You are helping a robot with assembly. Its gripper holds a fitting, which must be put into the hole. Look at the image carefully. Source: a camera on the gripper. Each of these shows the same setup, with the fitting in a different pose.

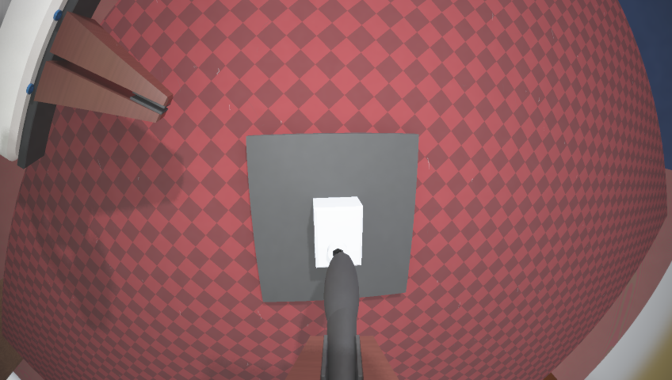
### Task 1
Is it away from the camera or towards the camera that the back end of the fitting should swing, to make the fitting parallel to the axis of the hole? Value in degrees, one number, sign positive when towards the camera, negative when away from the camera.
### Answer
-2
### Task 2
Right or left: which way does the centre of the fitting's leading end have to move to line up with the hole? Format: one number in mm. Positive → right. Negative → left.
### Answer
-1.4
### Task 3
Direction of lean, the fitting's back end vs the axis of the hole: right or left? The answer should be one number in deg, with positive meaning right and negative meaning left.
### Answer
-7
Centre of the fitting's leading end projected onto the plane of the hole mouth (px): x=340, y=253

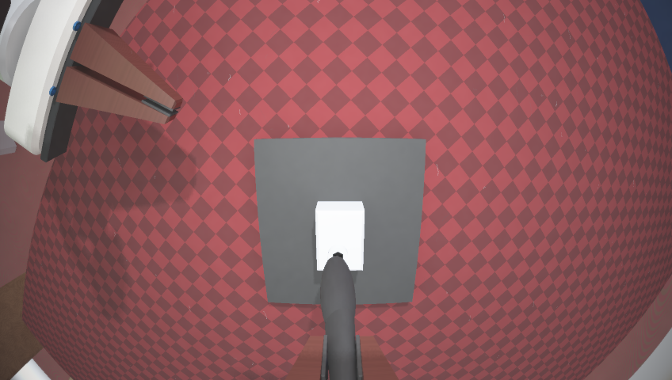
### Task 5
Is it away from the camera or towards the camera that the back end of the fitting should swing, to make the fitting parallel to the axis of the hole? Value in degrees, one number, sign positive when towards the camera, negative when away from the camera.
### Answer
0
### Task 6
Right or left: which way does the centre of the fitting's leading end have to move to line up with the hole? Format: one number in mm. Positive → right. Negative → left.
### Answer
+1.2
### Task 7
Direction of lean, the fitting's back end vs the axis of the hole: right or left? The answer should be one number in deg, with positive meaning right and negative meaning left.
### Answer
+2
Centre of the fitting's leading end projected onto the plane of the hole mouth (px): x=335, y=257

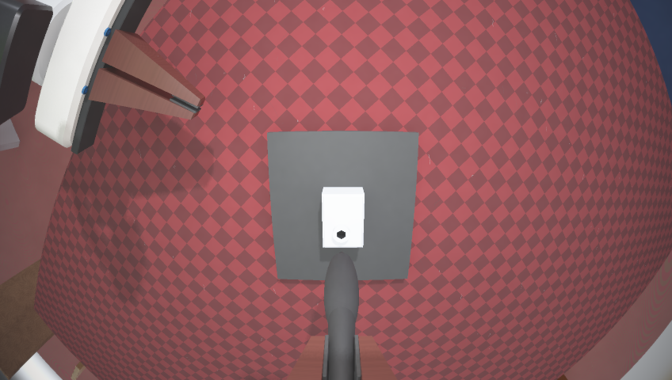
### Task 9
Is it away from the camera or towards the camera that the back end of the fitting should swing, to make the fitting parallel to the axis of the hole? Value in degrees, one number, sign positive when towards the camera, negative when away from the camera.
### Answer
0
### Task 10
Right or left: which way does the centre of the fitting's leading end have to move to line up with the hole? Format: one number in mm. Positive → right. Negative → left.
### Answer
0.0
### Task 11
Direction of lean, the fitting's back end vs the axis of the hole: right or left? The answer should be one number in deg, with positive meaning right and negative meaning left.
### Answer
0
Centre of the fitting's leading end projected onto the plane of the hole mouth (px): x=341, y=234

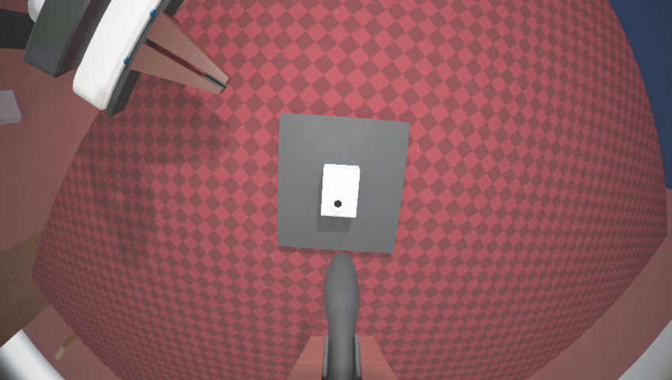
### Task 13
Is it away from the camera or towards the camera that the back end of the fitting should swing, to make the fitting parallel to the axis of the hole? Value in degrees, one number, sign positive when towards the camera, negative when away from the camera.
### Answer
0
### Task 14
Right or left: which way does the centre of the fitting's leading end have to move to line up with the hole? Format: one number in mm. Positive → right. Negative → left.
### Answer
-2.3
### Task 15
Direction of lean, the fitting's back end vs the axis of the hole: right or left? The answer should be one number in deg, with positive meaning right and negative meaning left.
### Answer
0
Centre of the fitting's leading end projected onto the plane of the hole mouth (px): x=341, y=216

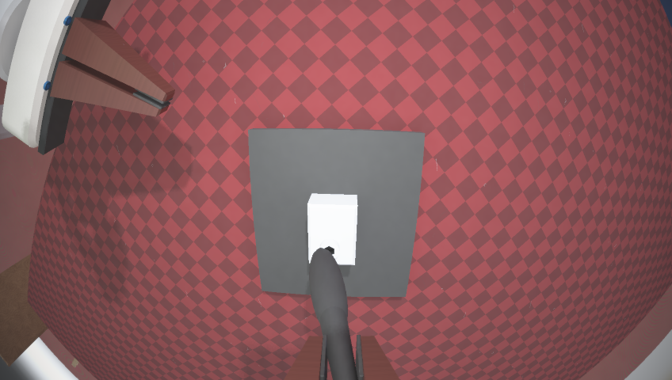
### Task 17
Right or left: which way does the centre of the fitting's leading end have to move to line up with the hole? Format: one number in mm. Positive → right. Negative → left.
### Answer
+4.2
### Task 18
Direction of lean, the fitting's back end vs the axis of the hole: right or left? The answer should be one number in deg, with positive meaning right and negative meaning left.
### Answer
+10
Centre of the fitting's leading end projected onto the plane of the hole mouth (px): x=321, y=248

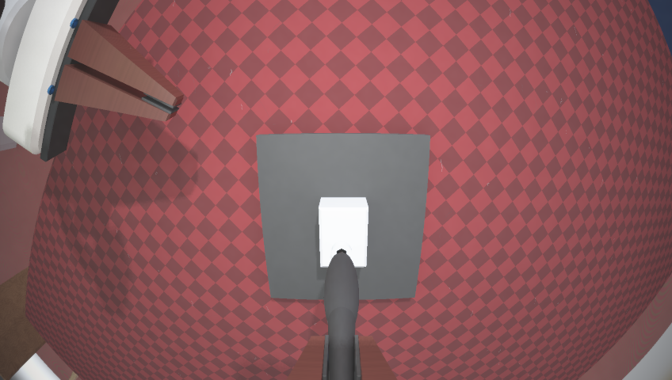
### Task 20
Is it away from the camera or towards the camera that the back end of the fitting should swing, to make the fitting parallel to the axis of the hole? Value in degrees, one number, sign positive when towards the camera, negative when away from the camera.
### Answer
0
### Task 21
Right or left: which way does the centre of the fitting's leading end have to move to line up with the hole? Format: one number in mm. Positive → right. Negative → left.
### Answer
0.0
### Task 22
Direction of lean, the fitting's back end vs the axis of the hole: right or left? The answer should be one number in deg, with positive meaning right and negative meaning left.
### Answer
0
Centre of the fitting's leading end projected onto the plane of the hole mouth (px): x=341, y=253

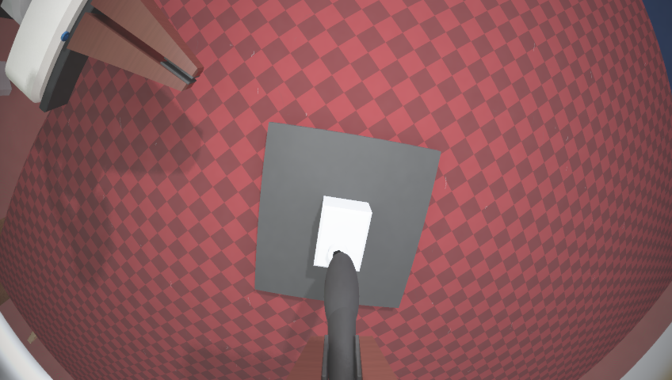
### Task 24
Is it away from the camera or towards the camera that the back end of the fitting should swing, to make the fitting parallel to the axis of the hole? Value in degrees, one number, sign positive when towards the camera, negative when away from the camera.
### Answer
0
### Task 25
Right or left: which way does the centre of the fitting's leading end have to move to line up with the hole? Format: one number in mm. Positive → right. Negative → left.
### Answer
-1.7
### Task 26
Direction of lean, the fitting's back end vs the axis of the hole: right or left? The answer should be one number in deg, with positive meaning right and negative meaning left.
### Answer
-1
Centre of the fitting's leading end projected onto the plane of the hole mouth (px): x=341, y=255

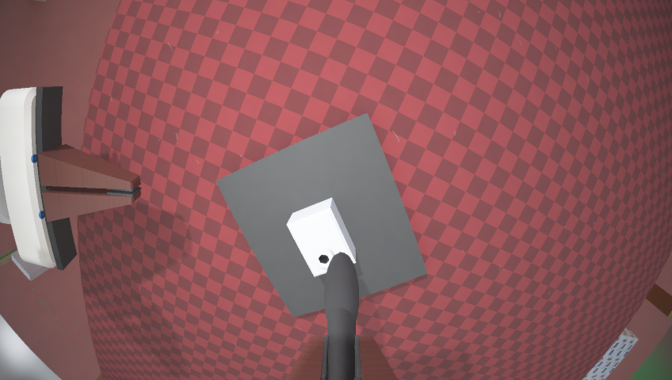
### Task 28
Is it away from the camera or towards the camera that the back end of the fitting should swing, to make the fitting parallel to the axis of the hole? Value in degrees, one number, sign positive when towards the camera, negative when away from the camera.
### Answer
-1
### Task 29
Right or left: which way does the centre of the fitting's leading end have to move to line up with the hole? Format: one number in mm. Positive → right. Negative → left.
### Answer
-9.0
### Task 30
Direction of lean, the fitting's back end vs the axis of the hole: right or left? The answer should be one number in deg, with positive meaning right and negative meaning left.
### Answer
+1
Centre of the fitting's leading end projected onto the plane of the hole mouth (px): x=341, y=253
